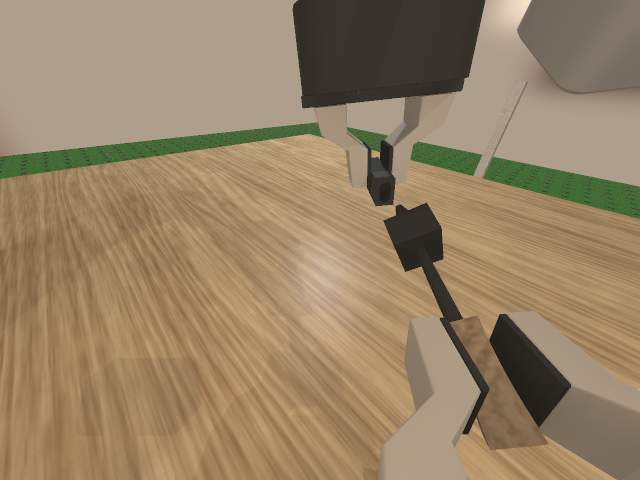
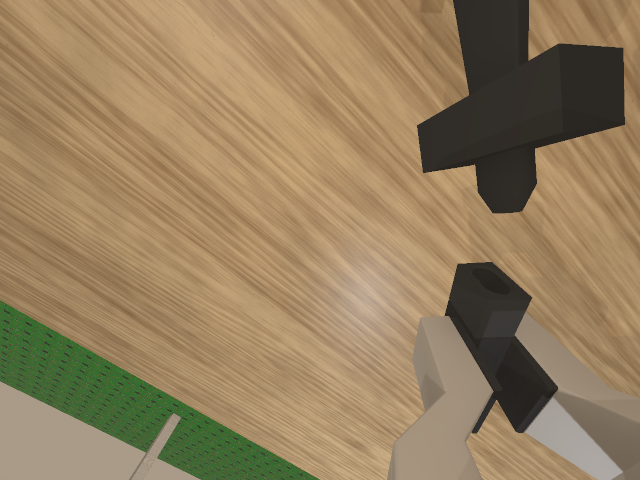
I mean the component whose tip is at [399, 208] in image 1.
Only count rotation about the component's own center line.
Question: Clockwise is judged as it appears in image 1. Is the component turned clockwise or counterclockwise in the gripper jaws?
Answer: counterclockwise
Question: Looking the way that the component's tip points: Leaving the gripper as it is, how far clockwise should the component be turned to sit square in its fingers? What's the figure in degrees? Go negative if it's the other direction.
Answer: 21.8
